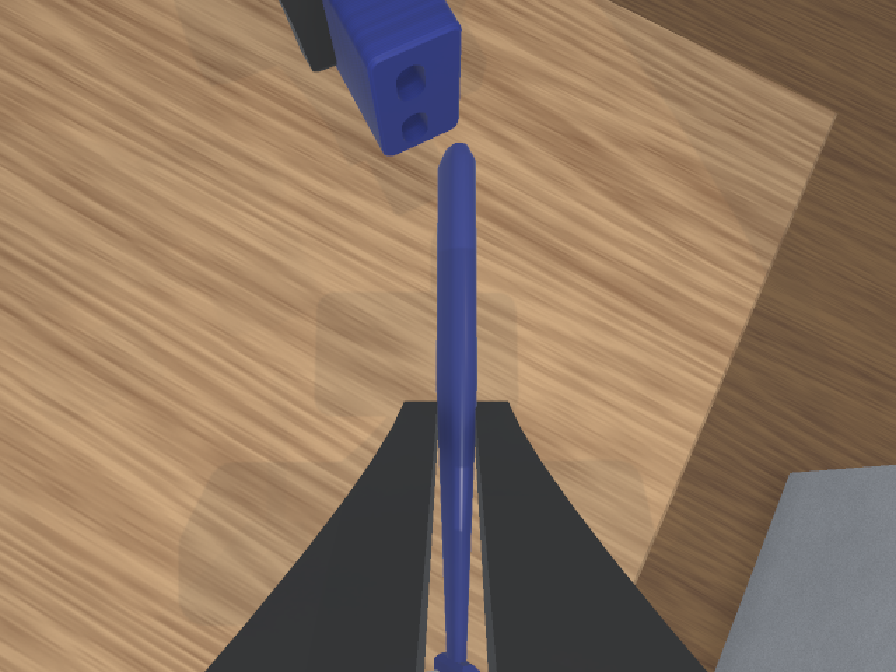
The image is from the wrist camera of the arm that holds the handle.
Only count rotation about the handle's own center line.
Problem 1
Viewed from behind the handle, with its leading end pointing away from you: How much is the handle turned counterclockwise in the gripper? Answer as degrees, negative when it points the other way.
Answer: -29.9
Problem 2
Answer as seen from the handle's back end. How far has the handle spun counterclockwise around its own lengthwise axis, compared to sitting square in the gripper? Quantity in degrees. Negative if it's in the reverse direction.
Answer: -29.9
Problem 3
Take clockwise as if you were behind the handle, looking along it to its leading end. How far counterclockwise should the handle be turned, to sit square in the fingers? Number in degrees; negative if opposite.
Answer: 29.9
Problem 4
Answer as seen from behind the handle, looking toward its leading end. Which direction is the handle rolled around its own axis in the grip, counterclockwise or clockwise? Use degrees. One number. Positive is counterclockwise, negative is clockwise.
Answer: -29.9
